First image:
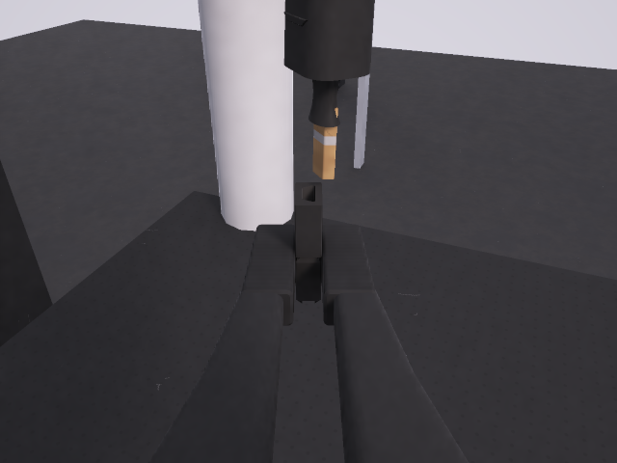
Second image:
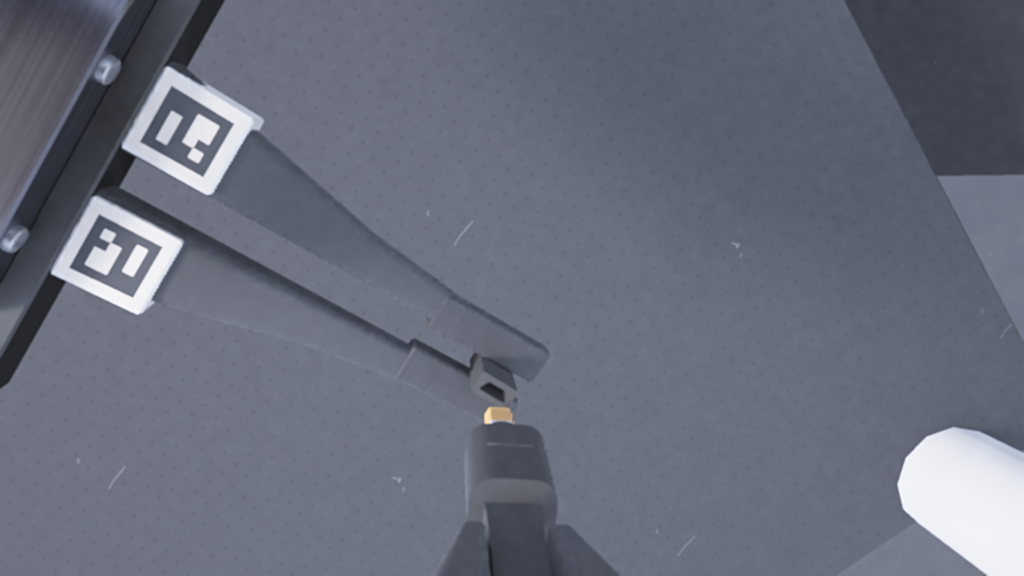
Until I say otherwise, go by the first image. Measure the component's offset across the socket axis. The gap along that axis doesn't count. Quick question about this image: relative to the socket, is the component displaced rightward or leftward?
It's displaced rightward.

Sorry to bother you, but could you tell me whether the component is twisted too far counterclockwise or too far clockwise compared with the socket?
Counterclockwise

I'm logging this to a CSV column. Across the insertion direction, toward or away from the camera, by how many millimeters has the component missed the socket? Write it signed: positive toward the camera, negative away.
-2.6
